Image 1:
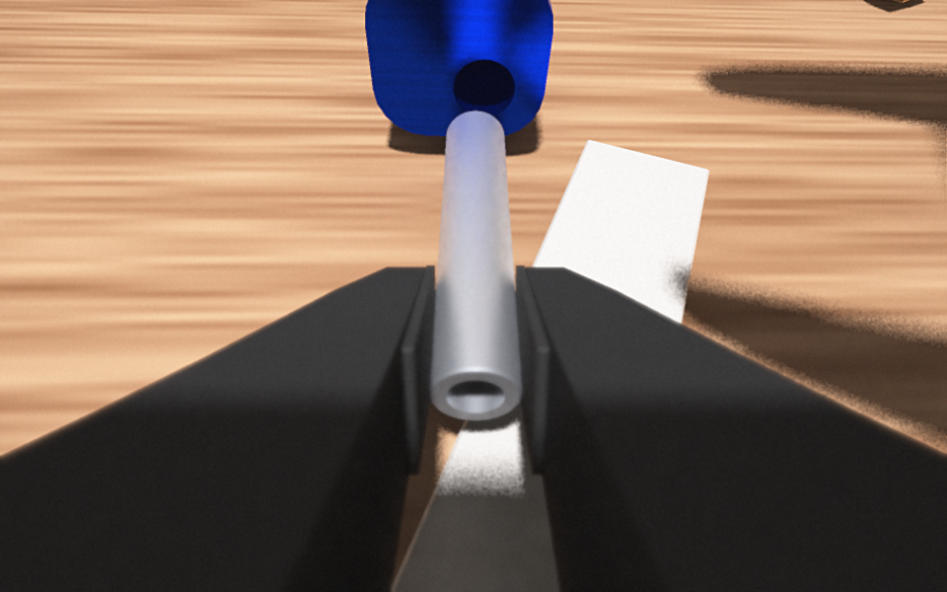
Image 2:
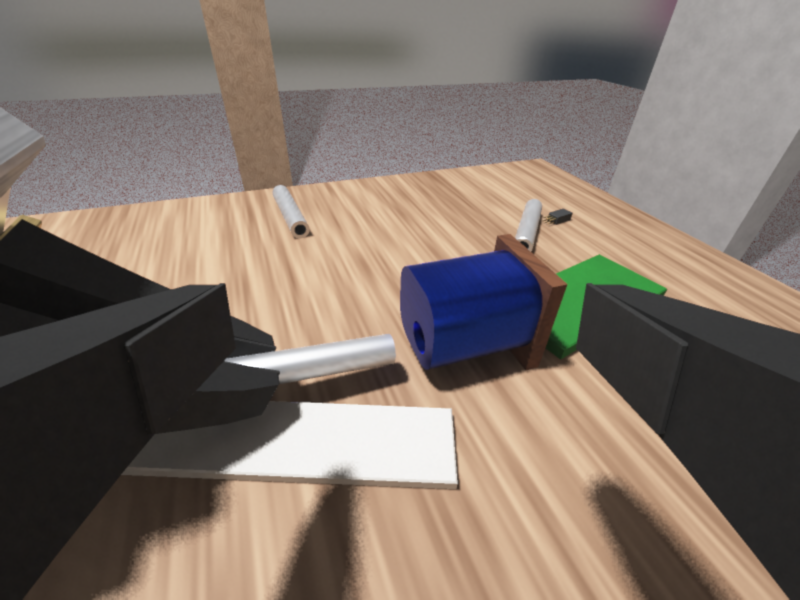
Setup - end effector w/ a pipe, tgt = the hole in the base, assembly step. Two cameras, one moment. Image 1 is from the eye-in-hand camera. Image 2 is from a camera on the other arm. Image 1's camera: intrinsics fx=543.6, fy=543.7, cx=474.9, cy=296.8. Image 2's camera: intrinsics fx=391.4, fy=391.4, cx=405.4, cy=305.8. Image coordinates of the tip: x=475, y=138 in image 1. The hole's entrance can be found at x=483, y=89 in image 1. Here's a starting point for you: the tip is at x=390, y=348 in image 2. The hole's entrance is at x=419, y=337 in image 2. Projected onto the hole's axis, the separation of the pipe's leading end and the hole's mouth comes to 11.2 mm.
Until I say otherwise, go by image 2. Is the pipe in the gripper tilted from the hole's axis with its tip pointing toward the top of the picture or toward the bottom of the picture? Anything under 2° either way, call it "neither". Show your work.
Tip at x=390, y=348
30 mm back along its center line: x=314, y=361
If it were straight, that would be at x=315, y=365
The difference has a component of 4.1 px toward the top of the picture
At about 2.67 px/mm, that's 4.1 / 2.67 = 1.5 mm
Its rear end leans asin(1.5 / 30) = 3° that way, so its tip points toward the bottom of the picture
=> down

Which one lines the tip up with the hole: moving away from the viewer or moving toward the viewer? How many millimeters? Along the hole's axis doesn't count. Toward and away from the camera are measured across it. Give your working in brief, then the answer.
Image 2: tip at x=390, y=348, hole at x=419, y=337
Image 1: tip at x=475, y=138, hole at x=483, y=89
Let g be the gap along the axis, d the offset away from image 2's camera, and s the offset downward in image 2
s ≈ 2.0 mm
In image 2 it looks 12.0 mm out along the axis: 0.96 g + 0.29 d = 12.0
In image 1 it looks -1.8 mm across the axis (right is positive): -0.73 d + 0.68 s = -1.8
Solving: g = 11.2 mm, d = 4.3 mm
=> 4.3 mm toward

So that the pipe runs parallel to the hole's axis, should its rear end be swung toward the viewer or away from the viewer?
away

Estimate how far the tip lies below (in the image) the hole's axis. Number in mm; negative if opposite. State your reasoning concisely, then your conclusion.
Tip at x=390, y=348, hole at x=419, y=337
Gap along the axis ≈ 11.2 mm
Pushed straight in, it lands at x=417, y=342
Its miss has a component of 4.9 px toward the bottom of the picture
Scale that way ≈ 2.49 px/mm
Offset = 4.9 / 2.49 = 2.0 mm
=> 2.0

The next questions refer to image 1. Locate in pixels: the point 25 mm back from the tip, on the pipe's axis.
x=475, y=212

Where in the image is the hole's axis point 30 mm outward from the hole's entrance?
x=484, y=179

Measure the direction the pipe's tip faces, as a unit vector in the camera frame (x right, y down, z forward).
[0.00, -0.73, 0.69]

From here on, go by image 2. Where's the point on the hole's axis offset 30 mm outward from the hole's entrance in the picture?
x=344, y=353

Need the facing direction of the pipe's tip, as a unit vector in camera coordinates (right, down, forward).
[0.94, -0.12, 0.33]

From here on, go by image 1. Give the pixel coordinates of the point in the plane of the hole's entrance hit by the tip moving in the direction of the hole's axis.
x=475, y=108
